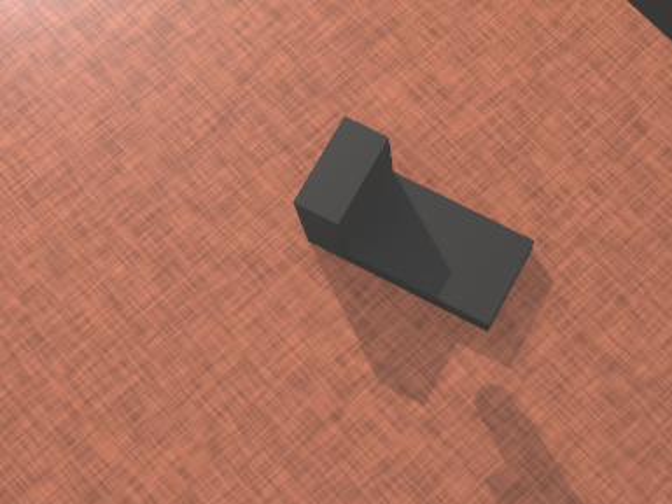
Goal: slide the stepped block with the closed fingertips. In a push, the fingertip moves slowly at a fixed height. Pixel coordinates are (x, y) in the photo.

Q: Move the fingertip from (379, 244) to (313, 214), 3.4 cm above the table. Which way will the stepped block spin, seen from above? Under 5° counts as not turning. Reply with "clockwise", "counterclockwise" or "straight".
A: clockwise
